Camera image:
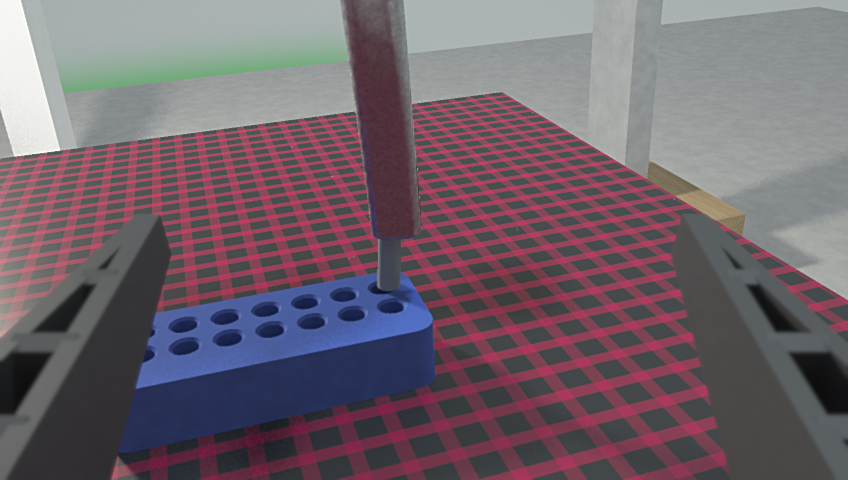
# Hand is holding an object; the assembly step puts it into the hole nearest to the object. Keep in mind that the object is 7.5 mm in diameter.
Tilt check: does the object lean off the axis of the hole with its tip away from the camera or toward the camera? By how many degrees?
Toward, 2 deg
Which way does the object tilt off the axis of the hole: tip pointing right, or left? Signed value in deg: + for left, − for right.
5
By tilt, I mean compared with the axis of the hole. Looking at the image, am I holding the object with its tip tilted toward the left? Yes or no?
Yes
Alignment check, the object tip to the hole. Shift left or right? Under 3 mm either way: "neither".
neither
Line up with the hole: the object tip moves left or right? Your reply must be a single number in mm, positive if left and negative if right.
2.3
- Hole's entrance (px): [382, 287]
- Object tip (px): [388, 285]
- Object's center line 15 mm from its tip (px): [389, 244]
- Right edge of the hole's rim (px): [393, 286]
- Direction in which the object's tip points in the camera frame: [-0.03, 0.92, 0.40]
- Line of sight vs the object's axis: 63 deg
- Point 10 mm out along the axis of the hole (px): [379, 260]
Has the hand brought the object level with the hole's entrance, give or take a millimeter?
Yes
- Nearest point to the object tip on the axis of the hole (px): [381, 286]
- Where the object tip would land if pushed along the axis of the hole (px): [389, 286]
